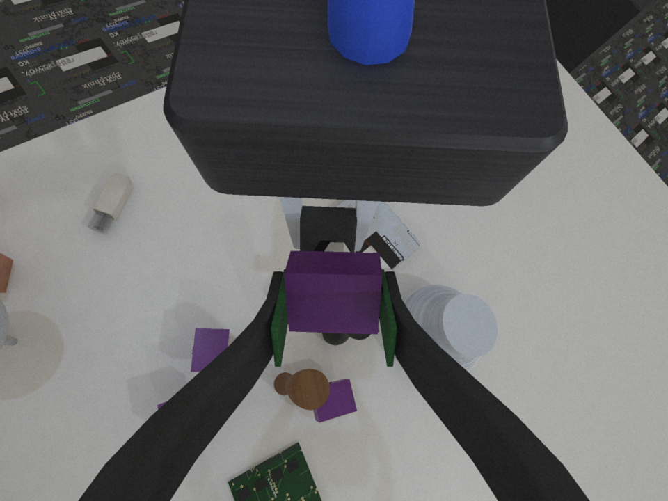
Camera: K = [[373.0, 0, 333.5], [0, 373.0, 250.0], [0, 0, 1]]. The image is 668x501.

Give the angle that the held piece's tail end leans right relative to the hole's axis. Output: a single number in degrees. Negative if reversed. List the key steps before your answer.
Tip at (337, 252)
30 mm back along its center line: (333, 294)
If it were straight, that would be at (337, 293)
The difference has a component of 3.9 px left
At about 2.78 px/mm, that's 3.9 / 2.78 = 1.4 mm
Its tail end leans asin(1.4 / 30) = 3° that way, so its tip points right
Answer: -3
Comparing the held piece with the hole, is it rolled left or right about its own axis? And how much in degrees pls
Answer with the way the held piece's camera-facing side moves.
3° left
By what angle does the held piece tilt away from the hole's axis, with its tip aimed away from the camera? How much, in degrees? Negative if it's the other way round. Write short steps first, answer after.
If it were straight, the held piece would be seen about 30° from end-on
It's seen about 30° from end-on
Its tail end leans 30 - 30 = 0°
Answer: 0
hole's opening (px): (327, 251)
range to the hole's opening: 16.1 cm
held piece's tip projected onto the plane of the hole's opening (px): (337, 251)
